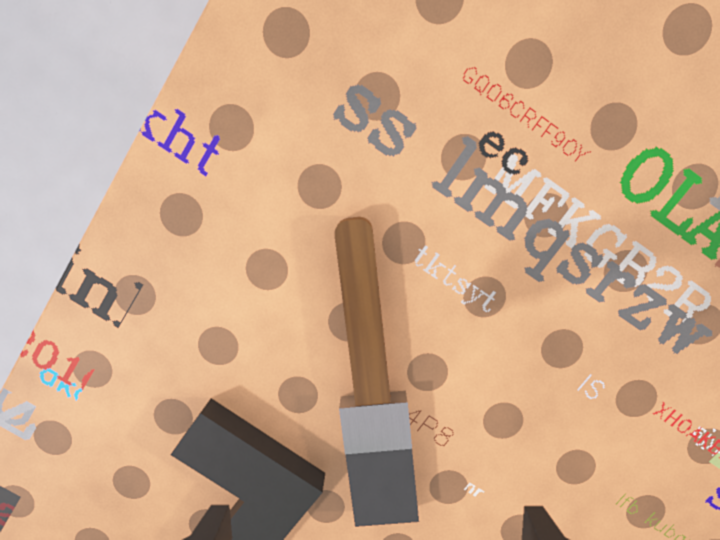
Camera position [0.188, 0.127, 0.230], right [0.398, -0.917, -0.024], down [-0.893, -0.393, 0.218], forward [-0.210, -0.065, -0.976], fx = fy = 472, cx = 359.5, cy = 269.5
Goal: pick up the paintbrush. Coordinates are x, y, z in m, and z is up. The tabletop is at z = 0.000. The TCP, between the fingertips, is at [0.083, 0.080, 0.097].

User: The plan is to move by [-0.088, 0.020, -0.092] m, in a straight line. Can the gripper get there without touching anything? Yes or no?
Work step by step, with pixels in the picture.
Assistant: Path of the gripper's tip: [375, 522] to [276, 511]
Height above the table: 0.097 m to 0.005 m
After 0.120 m, a finger hits the paintbrush at [382, 522].
Answer: No
